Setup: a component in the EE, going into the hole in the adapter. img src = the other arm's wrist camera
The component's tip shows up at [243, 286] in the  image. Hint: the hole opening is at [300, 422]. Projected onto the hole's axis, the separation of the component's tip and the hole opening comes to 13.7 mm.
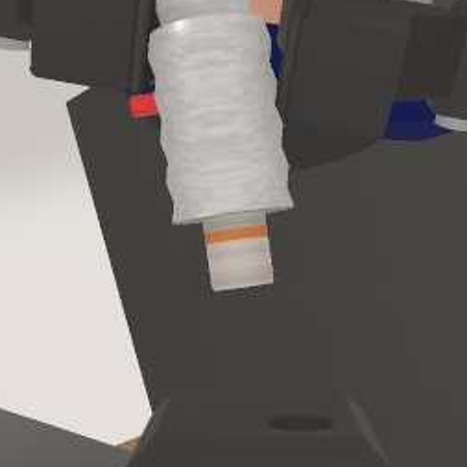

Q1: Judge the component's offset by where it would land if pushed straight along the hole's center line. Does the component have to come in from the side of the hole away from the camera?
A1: No

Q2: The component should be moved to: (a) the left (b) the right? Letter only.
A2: b

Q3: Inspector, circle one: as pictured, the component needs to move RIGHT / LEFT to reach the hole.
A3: Right

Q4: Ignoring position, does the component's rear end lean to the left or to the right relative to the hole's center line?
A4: left

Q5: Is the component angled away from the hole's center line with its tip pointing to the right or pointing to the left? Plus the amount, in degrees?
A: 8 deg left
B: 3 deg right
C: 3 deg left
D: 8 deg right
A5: D

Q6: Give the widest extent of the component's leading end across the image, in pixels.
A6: 62 px

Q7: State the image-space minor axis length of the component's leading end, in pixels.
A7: 2 px

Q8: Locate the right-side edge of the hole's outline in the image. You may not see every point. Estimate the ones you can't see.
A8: [334, 422]

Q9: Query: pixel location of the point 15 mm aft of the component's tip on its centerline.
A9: [220, 127]

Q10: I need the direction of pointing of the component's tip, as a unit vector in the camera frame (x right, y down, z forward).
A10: [0.14, 0.99, 0.08]

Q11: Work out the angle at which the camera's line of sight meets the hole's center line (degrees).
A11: 77 deg

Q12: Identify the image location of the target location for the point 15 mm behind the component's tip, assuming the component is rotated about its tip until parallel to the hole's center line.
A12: [243, 124]

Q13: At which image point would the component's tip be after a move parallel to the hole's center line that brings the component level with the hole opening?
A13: [243, 428]
